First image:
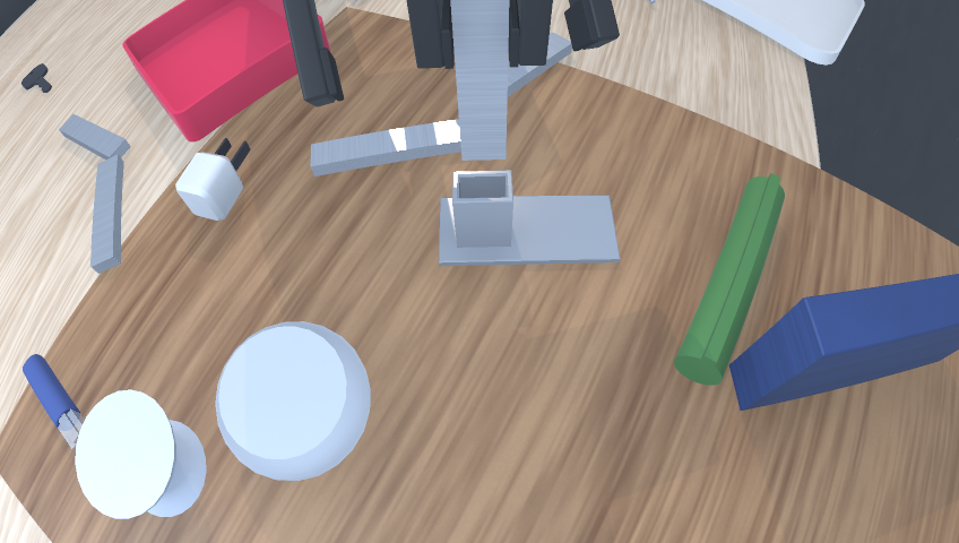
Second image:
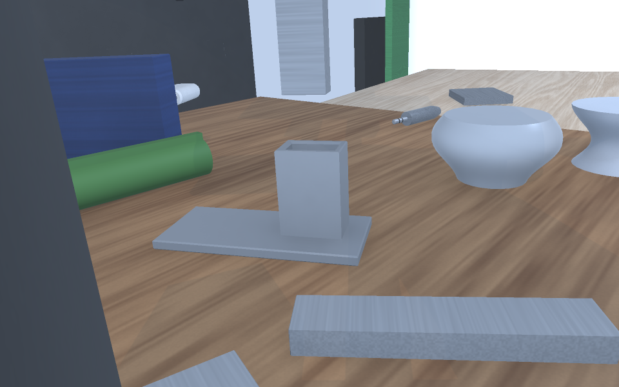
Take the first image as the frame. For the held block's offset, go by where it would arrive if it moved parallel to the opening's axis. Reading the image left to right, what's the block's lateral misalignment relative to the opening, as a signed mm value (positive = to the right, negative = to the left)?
+1 mm
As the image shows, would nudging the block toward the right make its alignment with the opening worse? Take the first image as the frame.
Yes
